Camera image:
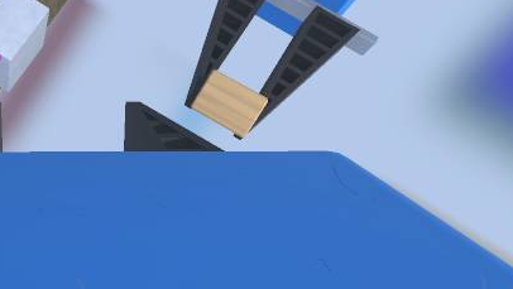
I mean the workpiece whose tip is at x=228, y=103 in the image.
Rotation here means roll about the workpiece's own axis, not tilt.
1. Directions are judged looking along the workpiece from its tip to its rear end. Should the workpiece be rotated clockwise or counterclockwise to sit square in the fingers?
clockwise
